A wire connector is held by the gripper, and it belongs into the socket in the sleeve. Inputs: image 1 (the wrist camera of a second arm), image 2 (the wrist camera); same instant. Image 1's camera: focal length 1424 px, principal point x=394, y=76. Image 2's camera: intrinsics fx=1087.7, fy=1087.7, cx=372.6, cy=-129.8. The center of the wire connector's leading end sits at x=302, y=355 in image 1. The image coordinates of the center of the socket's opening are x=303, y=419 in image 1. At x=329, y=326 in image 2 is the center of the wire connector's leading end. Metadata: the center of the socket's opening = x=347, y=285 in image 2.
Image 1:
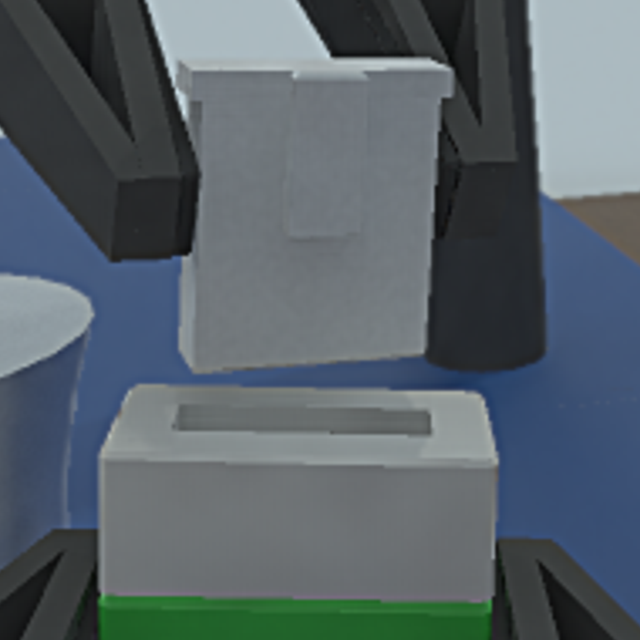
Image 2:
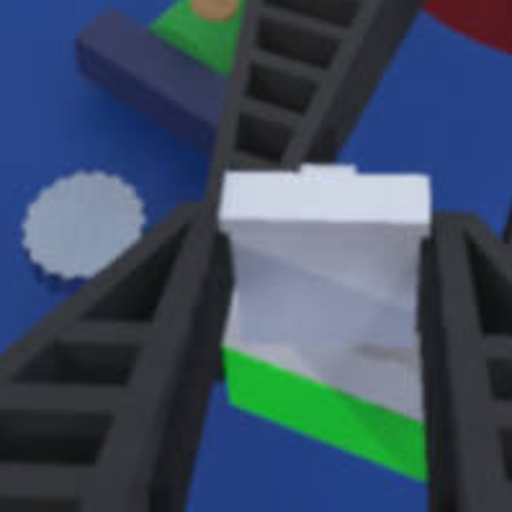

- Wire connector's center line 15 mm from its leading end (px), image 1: x=312, y=150
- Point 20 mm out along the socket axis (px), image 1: x=310, y=127
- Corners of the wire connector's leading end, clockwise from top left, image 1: x=178, y=353, x=402, y=336, x=424, y=357, x=192, y=376
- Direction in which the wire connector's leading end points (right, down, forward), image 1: [-0.06, 0.99, 0.16]
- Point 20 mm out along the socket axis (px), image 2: x=349, y=172
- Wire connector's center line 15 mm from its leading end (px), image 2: x=327, y=237
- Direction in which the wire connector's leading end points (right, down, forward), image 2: [-0.01, 0.80, 0.60]
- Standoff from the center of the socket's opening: 2.4 mm
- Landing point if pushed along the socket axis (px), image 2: x=329, y=338
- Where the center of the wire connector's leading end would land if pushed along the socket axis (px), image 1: x=302, y=387
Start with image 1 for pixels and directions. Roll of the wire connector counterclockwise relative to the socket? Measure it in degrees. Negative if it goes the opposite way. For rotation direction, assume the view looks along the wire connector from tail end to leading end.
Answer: 19.5
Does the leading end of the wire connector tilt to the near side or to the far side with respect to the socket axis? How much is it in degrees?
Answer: 1.6° to the far side
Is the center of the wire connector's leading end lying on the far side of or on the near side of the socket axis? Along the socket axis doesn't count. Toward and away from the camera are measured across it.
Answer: Far side
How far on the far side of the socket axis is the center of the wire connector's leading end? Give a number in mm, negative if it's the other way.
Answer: 6.1
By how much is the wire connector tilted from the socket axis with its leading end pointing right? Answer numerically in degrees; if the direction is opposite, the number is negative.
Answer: -1.3
